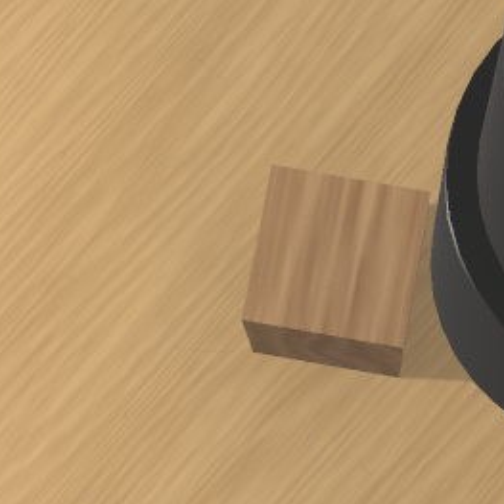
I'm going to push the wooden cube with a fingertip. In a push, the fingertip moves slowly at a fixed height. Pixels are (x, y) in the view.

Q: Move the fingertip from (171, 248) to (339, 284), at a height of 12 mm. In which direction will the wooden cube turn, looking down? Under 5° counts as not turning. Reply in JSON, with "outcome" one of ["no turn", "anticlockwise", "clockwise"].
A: {"outcome": "no turn"}
